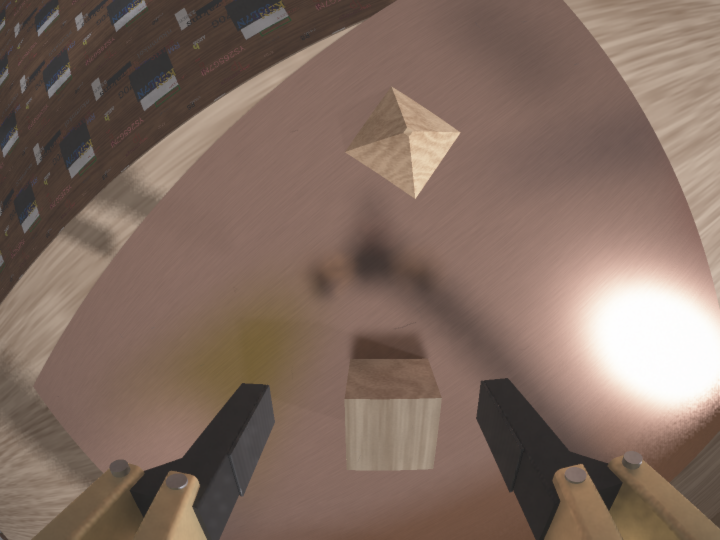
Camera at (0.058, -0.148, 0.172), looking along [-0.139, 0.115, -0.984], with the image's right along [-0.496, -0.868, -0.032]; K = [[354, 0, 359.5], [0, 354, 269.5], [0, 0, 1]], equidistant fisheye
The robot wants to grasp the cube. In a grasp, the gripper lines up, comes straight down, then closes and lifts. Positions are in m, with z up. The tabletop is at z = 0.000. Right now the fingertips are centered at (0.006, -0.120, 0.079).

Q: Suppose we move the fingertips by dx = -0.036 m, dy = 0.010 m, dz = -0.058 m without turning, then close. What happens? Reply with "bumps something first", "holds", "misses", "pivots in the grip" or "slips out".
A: holds
